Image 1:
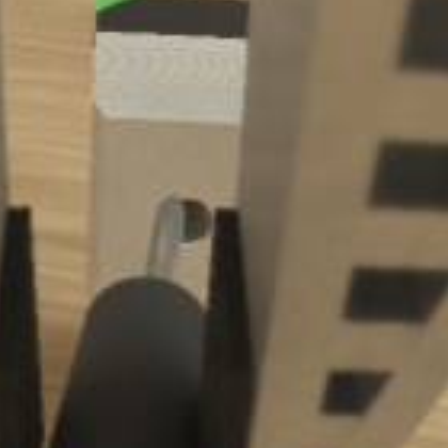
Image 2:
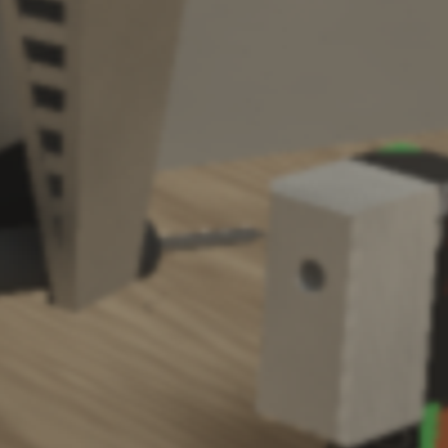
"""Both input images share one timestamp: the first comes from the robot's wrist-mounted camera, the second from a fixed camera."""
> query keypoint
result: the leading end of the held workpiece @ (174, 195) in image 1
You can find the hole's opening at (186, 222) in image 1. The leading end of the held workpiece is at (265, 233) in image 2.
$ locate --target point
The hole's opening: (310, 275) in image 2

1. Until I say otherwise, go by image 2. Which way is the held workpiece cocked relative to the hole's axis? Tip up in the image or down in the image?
down
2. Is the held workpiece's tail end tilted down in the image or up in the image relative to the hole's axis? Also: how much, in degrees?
8° up
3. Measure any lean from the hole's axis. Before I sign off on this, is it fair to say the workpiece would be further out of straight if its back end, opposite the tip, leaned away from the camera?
Yes
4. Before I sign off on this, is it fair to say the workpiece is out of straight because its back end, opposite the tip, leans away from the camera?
Yes
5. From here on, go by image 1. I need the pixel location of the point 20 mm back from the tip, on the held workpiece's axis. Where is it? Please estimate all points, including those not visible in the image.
(152, 306)
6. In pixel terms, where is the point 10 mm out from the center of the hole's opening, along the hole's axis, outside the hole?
(191, 280)
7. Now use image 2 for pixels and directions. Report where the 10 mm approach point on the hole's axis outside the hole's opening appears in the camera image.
(265, 290)
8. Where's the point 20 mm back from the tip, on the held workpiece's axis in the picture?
(160, 245)
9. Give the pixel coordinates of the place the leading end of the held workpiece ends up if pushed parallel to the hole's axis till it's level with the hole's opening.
(303, 222)
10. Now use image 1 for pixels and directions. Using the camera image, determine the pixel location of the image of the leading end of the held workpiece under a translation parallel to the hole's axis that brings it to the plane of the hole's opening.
(170, 151)
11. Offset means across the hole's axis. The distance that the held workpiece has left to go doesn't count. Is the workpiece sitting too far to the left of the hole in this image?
Yes
